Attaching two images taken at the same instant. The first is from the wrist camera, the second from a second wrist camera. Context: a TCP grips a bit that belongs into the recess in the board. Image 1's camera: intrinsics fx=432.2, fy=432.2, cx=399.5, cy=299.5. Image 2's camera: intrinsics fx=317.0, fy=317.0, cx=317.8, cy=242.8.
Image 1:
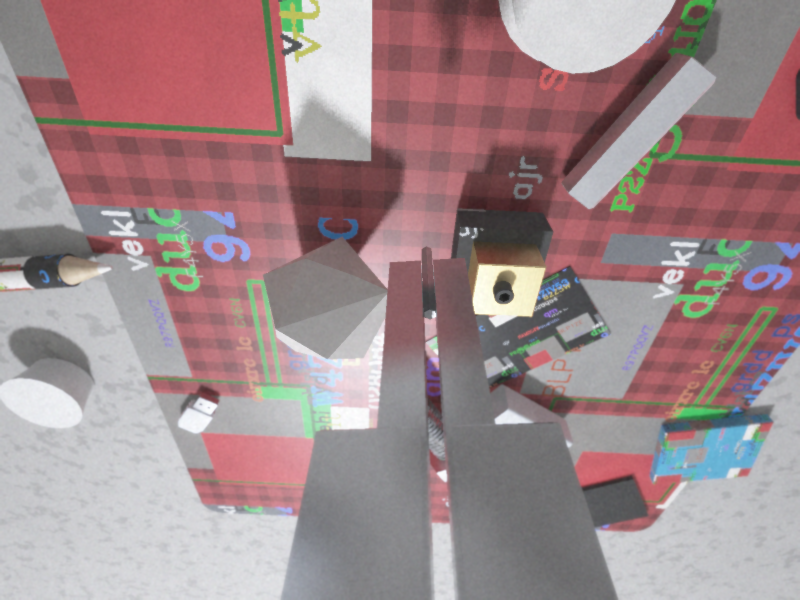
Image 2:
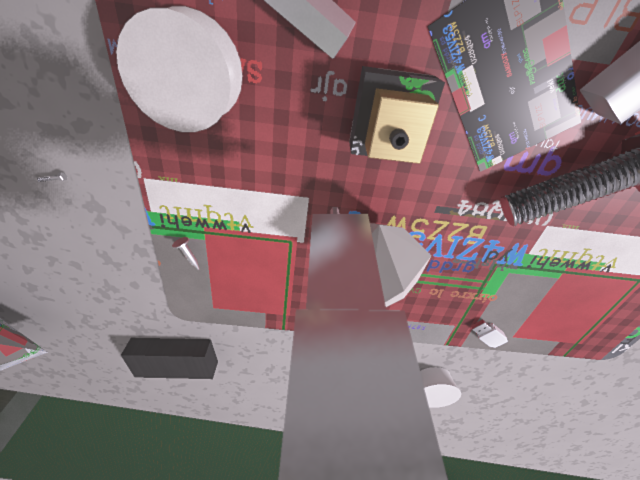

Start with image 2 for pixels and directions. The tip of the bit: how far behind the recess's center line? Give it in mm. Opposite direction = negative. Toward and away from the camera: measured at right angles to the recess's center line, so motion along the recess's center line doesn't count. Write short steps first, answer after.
Image 2: tip at (334, 210), recess at (400, 141)
Image 1: tip at (426, 251), recess at (504, 297)
Let g be the gap along the axis, d the offset away from image 2's camera, and s the offset to the right in image 2
s ≈ -35.5 mm
In image 2 it looks 11.4 mm out along the axis: 0.38 g + 0.88 d + 0.28 s = 11.4
In image 1 it looks -22.6 mm out along the axis: 0.62 g + 0.79 s = -22.6
Solving: g = 8.8 mm, d = 20.5 mm
Final answer: +20.5
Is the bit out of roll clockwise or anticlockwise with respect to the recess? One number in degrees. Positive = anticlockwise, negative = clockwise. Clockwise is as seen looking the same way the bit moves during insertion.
+7
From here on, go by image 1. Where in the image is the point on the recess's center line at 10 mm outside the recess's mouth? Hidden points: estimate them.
(509, 313)
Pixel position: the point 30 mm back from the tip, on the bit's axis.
(429, 303)
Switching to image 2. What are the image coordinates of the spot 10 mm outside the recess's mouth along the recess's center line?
(404, 149)
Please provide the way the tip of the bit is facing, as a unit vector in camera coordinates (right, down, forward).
[0.02, -0.60, 0.80]
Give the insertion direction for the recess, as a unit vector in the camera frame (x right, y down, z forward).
[0.02, -0.60, 0.80]
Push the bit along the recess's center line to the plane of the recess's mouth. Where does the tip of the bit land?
(334, 201)
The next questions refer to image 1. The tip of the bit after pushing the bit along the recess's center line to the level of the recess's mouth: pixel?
(425, 239)
